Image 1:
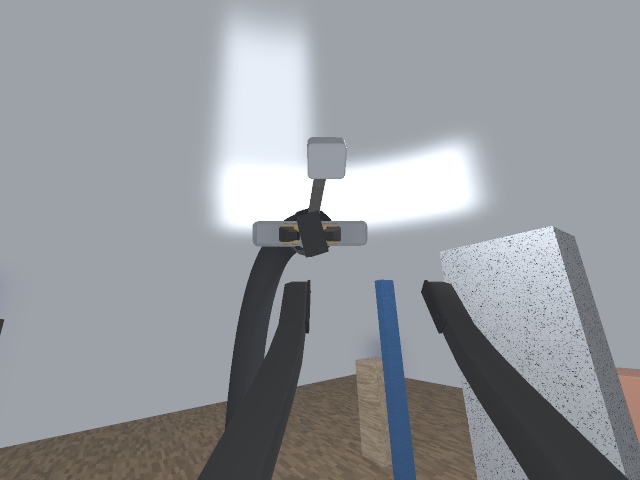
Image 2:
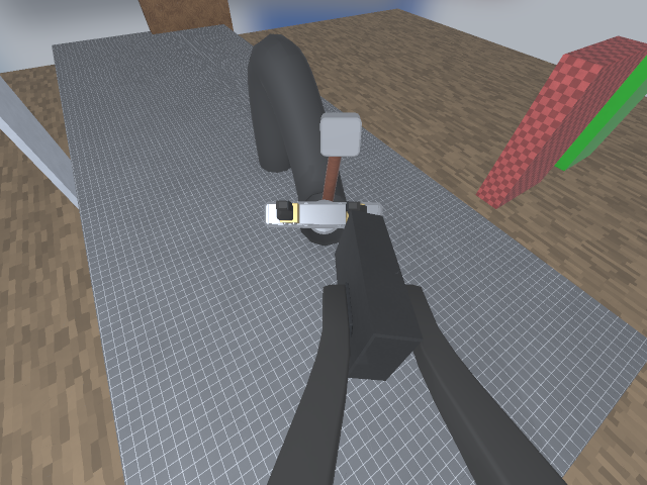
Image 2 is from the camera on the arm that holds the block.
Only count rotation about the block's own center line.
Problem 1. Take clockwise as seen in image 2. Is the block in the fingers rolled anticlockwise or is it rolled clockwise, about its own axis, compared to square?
clockwise
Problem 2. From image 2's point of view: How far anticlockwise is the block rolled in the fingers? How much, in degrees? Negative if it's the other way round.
-14
